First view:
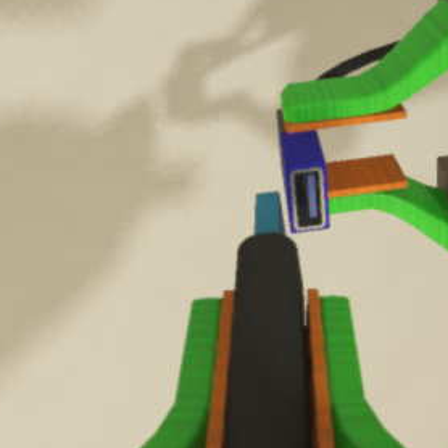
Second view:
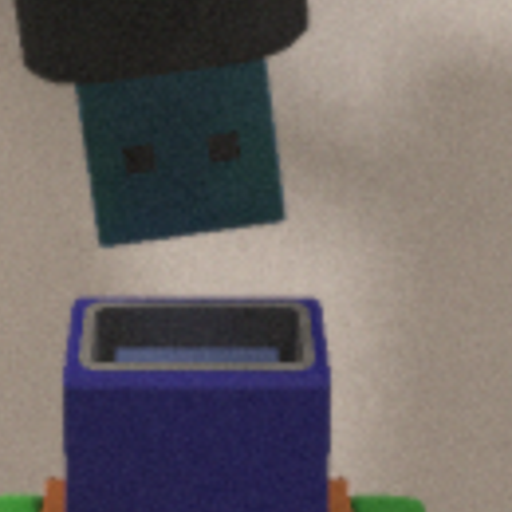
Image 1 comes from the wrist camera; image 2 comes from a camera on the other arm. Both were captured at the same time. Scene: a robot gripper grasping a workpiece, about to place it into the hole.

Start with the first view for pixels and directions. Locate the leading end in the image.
(271, 215)

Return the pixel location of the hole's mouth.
(308, 199)

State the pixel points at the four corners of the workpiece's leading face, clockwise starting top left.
(255, 192), (279, 189), (286, 237), (263, 239)

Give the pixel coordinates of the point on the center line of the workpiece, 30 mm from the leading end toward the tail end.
(270, 377)

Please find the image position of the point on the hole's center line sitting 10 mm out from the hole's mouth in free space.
(315, 234)

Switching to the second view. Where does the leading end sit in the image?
(191, 219)

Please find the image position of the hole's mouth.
(196, 335)

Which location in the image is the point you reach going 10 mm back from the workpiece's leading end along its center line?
(171, 73)

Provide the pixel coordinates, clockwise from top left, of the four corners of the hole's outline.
(95, 308), (298, 308), (304, 363), (89, 363)

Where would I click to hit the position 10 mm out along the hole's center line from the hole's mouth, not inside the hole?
(196, 185)

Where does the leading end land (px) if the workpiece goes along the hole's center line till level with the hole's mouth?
(191, 259)

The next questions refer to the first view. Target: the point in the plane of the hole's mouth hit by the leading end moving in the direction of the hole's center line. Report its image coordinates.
(270, 205)

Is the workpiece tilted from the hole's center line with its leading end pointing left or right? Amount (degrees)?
Right, 5.1°

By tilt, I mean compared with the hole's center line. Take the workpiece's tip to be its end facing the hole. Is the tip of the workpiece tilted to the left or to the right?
The tip is tilted to the right.

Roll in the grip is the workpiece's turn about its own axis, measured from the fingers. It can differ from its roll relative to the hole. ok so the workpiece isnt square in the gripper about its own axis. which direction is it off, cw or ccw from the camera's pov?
ccw

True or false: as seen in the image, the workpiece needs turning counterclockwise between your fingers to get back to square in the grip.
False

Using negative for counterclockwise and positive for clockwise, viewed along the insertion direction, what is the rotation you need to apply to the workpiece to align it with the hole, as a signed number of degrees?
+3.0°

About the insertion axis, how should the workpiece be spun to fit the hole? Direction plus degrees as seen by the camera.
CW 3.0°

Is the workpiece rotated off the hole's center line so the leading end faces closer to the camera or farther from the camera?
Closer

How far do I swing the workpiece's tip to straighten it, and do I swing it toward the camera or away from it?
7.1°, away from the camera

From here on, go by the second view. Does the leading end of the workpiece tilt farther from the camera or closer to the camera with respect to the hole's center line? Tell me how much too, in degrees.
Closer, 4.7°

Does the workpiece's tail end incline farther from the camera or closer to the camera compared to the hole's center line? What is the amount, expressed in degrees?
Farther, 4.7°
